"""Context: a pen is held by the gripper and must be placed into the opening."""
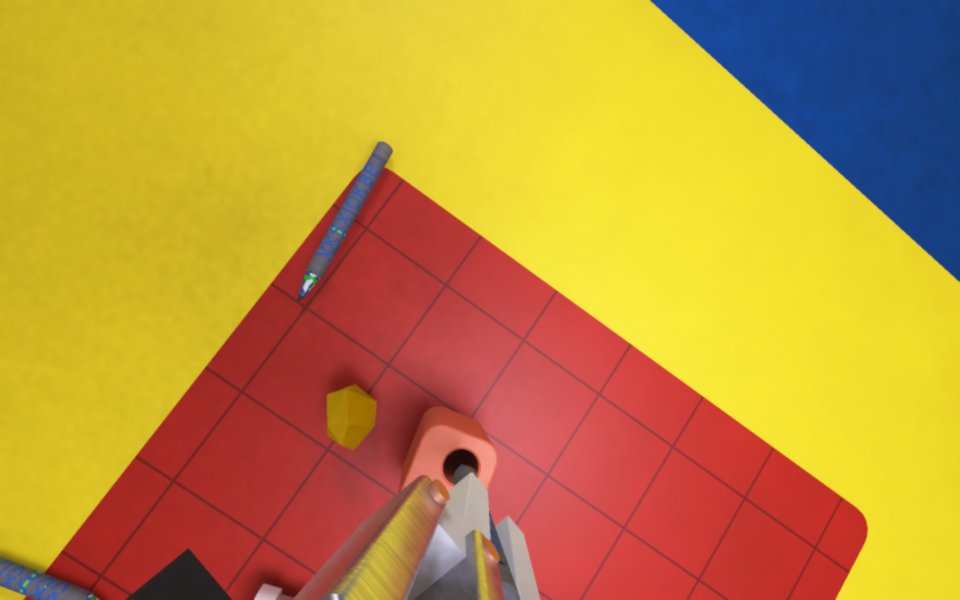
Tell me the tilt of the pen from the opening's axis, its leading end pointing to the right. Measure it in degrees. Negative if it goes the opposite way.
0
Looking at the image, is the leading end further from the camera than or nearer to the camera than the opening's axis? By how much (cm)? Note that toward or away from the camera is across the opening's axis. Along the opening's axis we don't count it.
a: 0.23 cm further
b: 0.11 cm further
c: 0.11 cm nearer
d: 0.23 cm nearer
d
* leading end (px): (461, 464)
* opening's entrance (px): (461, 467)
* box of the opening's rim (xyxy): [442, 449, 478, 486]
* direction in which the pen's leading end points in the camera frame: [-0.12, 0.07, 0.99]
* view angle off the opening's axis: 17°
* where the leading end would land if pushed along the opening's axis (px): (460, 461)
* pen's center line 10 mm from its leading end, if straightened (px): (463, 472)
